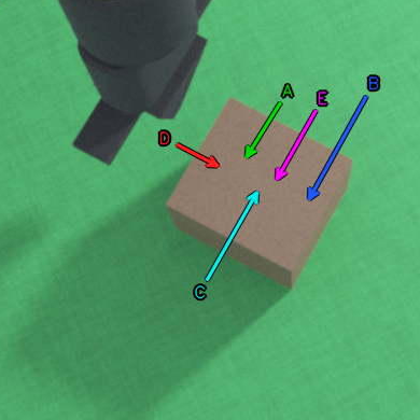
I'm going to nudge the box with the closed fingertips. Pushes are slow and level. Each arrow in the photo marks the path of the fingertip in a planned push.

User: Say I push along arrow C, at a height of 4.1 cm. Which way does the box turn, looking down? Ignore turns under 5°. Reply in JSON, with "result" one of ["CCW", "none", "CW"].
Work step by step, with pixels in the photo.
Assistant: The push goes from [207, 279] to [256, 193].
In the photo, it goes mostly up.
The center of mass is at [261, 195]. Projected to the push's height, it's at [260, 188].
The push's line passes through the center of mass.
Pushing up, through the center of mass, slides it with almost no turn.
Answer: {"result": "none"}
